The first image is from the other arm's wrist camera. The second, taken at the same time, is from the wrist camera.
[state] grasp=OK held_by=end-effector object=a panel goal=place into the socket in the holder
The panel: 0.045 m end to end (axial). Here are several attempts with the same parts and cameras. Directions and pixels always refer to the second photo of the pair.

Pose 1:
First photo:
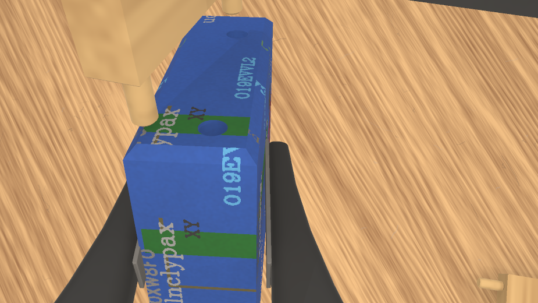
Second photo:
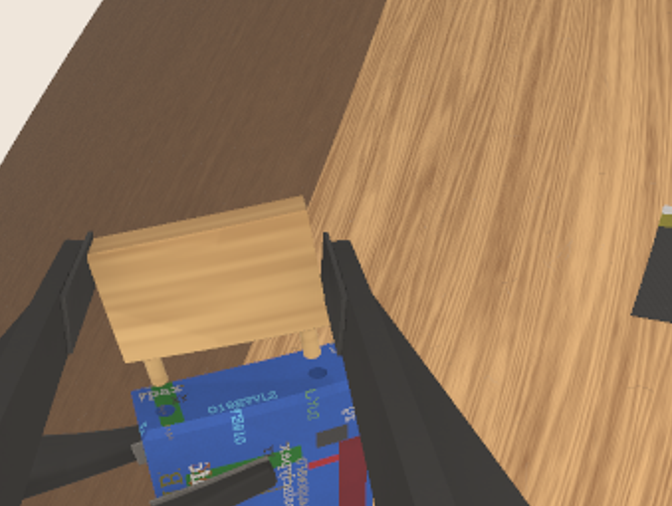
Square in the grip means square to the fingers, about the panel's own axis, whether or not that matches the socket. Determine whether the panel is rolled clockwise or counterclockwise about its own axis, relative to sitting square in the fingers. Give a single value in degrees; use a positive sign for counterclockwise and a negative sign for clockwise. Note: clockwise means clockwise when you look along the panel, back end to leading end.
0.1

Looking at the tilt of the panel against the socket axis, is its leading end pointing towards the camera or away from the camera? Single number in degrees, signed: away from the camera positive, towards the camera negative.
0.0

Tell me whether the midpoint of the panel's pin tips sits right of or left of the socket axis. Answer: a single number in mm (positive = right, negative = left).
-1
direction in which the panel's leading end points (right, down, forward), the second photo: [0.22, 0.92, 0.31]

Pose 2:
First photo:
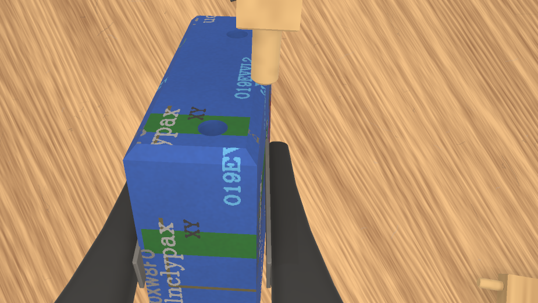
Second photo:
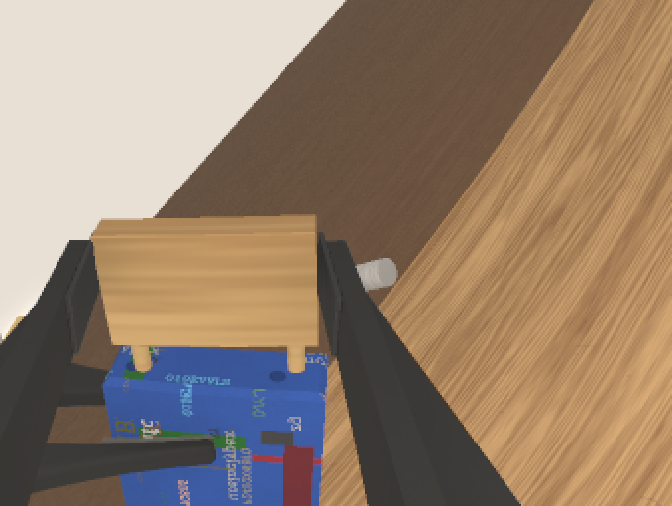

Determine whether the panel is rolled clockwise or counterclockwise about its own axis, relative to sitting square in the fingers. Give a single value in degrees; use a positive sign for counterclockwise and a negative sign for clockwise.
-5.9

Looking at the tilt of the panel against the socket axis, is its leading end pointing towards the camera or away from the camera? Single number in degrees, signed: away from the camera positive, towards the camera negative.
1.5

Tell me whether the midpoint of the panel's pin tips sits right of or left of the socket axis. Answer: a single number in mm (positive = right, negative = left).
4
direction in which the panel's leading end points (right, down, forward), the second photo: [0.08, 0.93, 0.36]

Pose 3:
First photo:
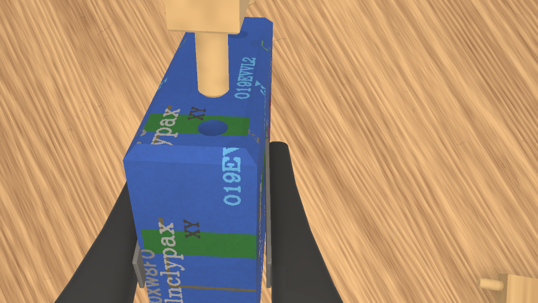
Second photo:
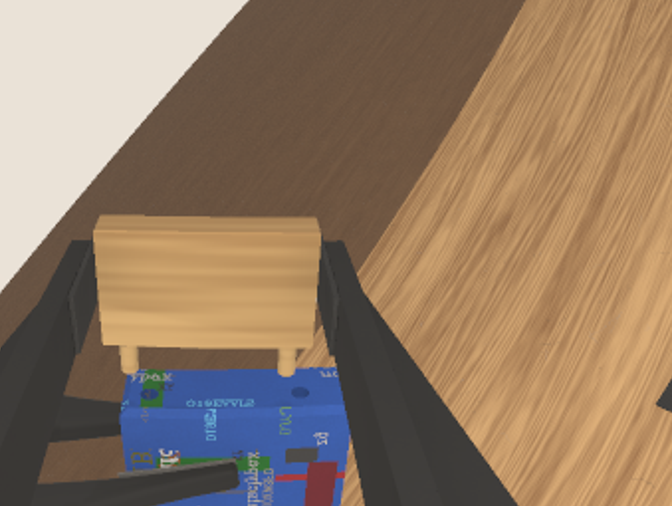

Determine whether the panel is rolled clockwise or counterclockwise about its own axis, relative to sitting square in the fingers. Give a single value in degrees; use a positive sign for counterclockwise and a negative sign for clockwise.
0.0

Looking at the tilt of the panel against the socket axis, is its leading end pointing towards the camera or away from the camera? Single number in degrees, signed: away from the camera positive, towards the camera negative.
0.4

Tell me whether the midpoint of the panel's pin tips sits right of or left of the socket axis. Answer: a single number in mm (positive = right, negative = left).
-5
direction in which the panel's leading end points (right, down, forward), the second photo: [-0.01, 0.95, 0.32]

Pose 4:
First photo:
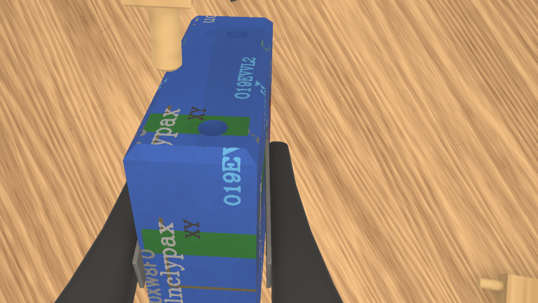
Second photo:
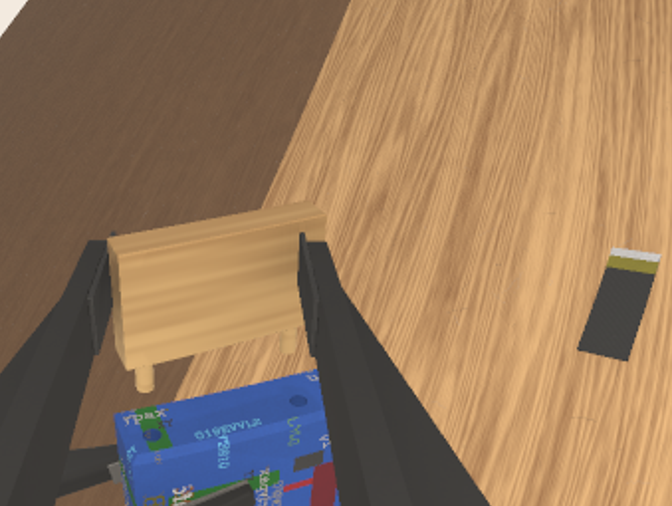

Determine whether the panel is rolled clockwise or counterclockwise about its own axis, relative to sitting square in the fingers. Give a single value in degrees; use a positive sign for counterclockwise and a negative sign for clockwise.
24.5

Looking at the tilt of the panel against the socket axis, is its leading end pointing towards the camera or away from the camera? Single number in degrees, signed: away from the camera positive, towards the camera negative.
2.4

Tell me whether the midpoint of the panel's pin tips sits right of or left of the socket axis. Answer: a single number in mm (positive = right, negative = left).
-2
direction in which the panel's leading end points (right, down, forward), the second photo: [-0.02, 0.93, 0.36]
